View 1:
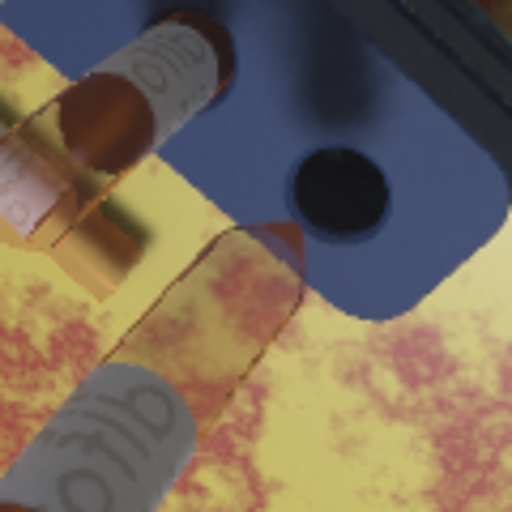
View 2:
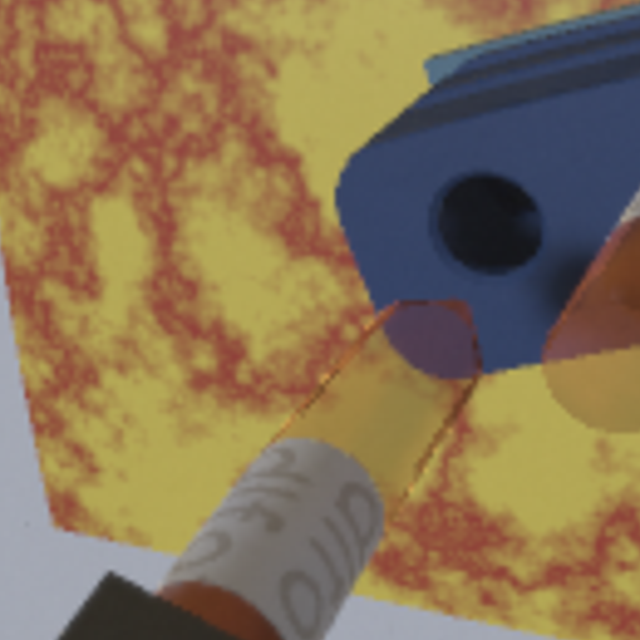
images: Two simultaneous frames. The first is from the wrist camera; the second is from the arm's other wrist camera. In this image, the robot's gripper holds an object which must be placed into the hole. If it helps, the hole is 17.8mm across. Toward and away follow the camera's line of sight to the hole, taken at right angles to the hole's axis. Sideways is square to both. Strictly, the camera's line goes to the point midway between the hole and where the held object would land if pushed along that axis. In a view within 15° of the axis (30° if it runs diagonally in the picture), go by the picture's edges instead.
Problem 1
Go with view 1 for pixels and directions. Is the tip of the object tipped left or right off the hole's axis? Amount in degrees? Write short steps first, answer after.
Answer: Tip at [291, 232]
50 mm back along its center line: [144, 410]
If it were straight, that would be at [174, 410]
The difference has a component of 30.0 px left
At about 7.06 px/mm, that's 30.0 / 7.06 = 4.2 mm
Its back end leans asin(4.2 / 50) = 5° that way, so its tip points right
Answer: 5 degrees right

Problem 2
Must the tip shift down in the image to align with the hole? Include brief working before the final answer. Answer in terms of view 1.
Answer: Tip at [291, 232], hole at [337, 195]
Gap along the axis ≈ 24.7 mm
Pushed straight in, it lands at [333, 173]
Its miss has a component of 22.5 px up in the image
Scale that way ≈ 5.15 px/mm
Offset = 22.5 / 5.15 = 4.4 mm
Answer: yes
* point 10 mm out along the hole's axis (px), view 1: [322, 218]
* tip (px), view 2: [457, 312]
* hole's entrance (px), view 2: [487, 229]
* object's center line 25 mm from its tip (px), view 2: [396, 391]
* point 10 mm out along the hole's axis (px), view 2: [465, 256]
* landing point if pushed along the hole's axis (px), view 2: [511, 240]
